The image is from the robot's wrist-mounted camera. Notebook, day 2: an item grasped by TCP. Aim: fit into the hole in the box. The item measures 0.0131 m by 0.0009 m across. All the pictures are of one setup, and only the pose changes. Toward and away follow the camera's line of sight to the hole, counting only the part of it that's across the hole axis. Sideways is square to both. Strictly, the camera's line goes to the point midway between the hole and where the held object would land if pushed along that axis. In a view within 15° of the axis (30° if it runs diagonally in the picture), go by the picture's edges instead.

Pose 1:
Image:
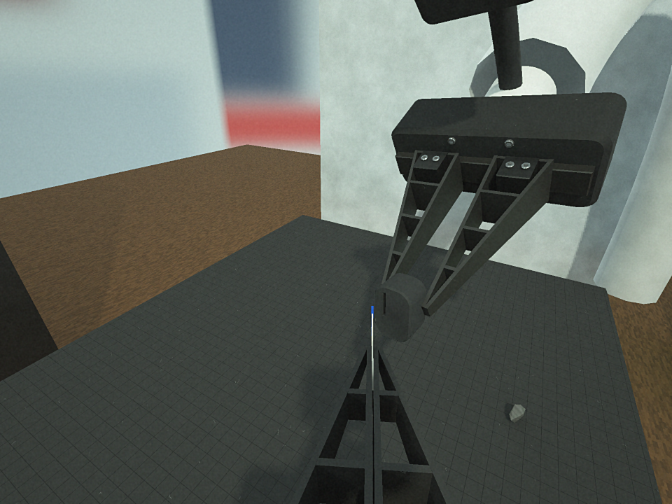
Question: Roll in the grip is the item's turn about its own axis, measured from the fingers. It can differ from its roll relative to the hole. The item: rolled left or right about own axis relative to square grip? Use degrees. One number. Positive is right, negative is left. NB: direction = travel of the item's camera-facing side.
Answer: 0

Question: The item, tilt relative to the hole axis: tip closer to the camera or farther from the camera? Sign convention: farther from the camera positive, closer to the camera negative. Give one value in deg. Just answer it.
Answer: 22

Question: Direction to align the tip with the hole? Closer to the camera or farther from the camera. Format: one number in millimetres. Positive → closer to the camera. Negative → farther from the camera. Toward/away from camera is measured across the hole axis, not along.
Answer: 2

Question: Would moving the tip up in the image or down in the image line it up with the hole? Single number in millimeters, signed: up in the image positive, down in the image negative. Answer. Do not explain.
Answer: -1

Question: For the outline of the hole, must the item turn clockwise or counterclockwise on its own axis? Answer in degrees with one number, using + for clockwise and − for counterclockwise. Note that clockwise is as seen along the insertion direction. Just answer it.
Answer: -2

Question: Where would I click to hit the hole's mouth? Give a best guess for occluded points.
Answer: (383, 304)

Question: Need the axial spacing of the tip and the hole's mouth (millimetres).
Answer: 8

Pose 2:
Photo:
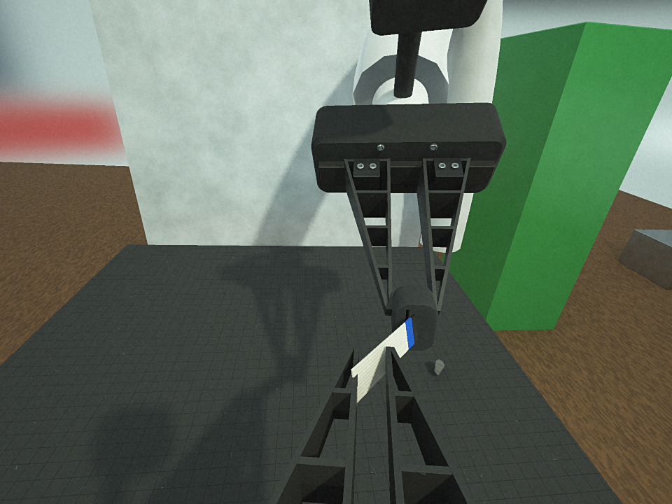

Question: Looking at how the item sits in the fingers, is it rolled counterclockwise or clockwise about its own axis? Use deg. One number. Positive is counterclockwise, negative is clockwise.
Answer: 10

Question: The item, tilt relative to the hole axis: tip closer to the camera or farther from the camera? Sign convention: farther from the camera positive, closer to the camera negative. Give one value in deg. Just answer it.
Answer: 17

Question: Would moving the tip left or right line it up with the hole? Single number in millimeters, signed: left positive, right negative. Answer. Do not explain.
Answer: 4

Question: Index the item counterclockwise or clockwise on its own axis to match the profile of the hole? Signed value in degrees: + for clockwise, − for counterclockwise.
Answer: 13

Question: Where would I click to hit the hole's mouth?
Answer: (406, 321)

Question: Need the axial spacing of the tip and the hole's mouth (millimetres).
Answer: 5

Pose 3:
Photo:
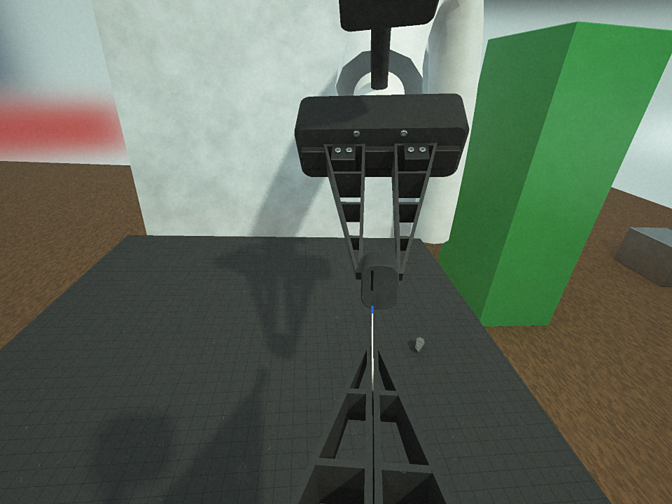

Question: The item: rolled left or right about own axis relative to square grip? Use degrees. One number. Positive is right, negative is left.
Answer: 0

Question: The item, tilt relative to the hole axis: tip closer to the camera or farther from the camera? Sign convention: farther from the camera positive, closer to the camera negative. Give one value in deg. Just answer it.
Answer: 0

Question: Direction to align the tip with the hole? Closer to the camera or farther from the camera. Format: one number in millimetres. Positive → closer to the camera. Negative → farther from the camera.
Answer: 0

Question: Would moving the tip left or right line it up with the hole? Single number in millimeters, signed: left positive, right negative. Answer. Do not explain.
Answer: 0

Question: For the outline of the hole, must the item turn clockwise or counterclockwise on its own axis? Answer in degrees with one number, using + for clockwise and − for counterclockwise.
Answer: 0

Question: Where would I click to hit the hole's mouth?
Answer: (372, 281)

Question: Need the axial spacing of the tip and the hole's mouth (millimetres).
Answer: 27

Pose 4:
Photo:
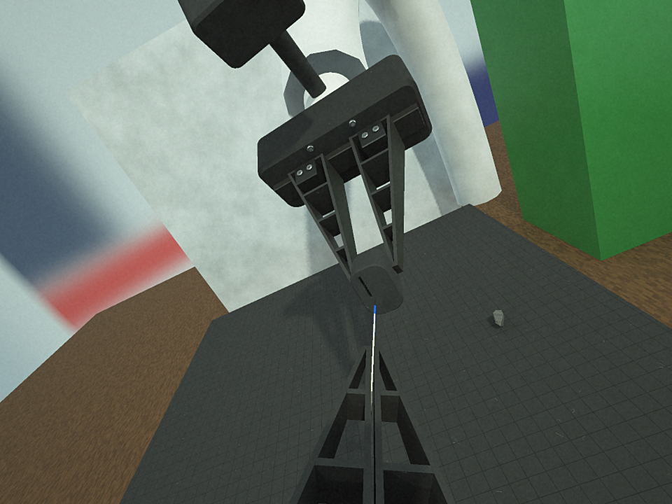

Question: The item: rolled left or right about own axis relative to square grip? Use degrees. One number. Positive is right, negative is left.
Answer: 0

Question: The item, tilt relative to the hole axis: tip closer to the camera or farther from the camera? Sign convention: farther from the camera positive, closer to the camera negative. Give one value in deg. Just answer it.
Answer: 0

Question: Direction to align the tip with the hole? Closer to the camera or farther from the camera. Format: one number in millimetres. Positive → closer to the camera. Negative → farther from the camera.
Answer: 5

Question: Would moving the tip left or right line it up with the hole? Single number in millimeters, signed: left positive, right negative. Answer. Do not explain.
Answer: 5

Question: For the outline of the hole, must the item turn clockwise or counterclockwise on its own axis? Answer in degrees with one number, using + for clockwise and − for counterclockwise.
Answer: -29

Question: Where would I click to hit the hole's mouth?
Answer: (365, 287)

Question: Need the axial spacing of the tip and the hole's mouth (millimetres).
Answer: 12

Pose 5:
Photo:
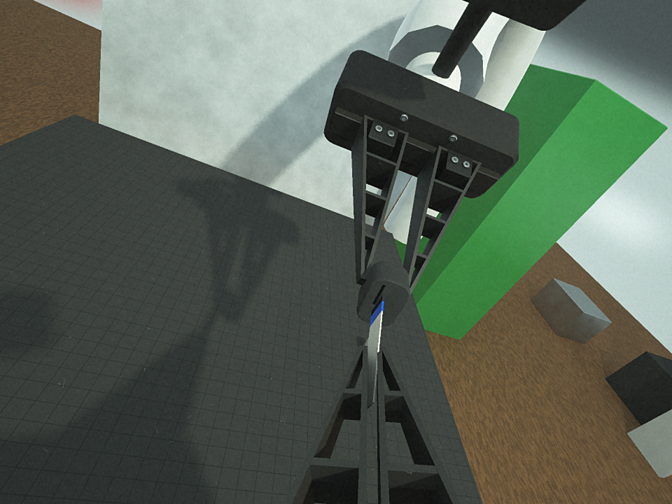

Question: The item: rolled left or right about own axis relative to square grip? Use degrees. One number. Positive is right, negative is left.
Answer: 22

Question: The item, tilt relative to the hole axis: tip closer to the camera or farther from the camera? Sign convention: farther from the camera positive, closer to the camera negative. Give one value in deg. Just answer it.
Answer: -7

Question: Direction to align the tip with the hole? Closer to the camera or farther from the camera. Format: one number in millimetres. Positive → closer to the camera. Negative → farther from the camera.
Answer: 0

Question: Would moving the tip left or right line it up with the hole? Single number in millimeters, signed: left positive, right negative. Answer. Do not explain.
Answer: 0

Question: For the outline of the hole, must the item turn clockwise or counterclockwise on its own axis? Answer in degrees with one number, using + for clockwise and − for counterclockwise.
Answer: -1

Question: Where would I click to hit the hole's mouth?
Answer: (378, 295)

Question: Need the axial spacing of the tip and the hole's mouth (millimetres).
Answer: 6

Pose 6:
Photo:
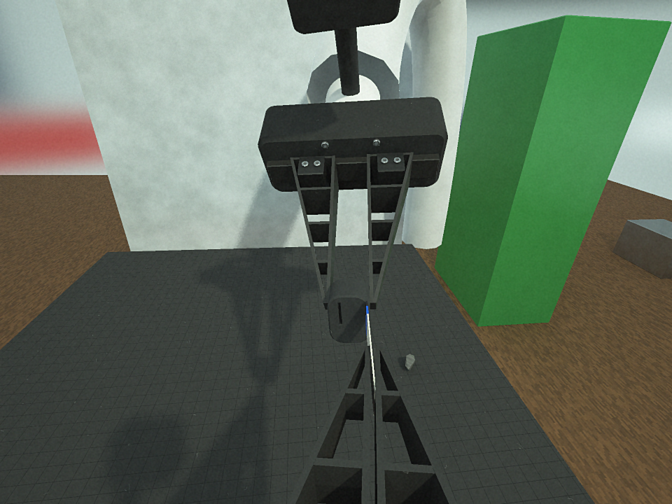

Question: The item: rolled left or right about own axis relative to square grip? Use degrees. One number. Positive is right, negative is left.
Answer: 0

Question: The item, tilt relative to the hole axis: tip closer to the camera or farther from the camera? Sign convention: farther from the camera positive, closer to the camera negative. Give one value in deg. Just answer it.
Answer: 0

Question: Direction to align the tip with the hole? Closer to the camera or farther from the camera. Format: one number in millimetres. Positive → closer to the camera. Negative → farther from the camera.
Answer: -3

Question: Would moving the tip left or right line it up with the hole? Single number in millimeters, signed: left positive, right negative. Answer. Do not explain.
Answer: 13

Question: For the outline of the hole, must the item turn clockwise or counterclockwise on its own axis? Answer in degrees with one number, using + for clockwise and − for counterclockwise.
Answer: -2

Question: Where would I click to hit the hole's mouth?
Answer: (339, 314)

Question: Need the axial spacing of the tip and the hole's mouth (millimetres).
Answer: 1

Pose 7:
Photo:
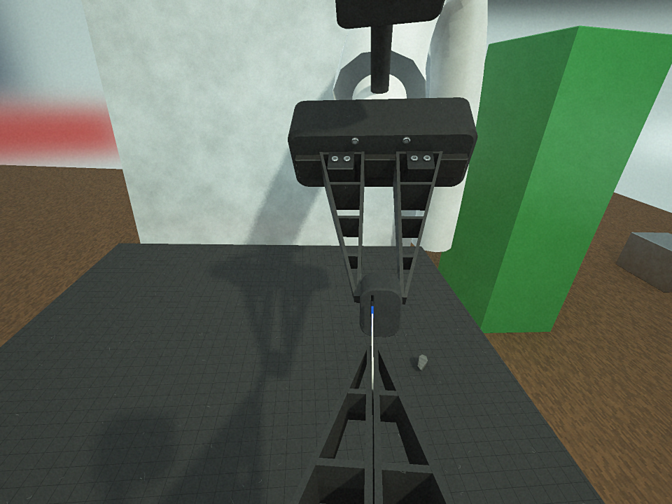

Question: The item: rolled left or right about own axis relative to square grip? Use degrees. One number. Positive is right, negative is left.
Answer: 0

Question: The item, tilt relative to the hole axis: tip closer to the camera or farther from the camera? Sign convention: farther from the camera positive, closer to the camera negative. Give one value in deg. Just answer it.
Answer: 0

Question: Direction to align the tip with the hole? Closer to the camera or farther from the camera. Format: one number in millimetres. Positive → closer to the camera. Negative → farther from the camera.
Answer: 0

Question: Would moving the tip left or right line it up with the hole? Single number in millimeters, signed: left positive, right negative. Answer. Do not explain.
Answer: 0

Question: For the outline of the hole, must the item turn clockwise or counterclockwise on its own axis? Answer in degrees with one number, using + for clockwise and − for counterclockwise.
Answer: 0

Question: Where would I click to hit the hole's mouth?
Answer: (371, 306)

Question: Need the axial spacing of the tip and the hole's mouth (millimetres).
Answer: 4

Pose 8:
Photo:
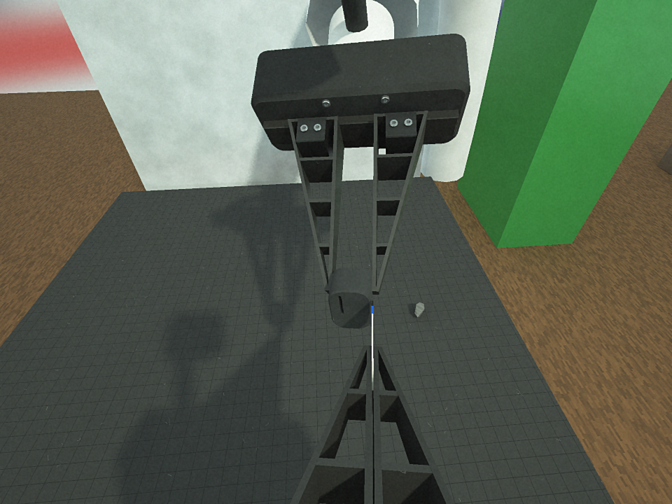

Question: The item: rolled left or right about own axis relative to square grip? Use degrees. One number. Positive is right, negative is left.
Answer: 0

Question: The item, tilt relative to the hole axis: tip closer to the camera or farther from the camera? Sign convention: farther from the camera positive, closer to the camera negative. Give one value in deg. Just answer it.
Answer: 15

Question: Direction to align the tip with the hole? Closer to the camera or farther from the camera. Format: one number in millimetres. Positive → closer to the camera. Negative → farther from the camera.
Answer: 0

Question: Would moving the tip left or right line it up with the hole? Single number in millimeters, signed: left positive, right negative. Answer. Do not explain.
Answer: 16

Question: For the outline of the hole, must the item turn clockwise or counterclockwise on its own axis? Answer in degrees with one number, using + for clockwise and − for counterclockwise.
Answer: -3

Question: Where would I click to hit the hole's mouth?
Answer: (340, 305)

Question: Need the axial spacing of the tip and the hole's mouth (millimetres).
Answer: 2
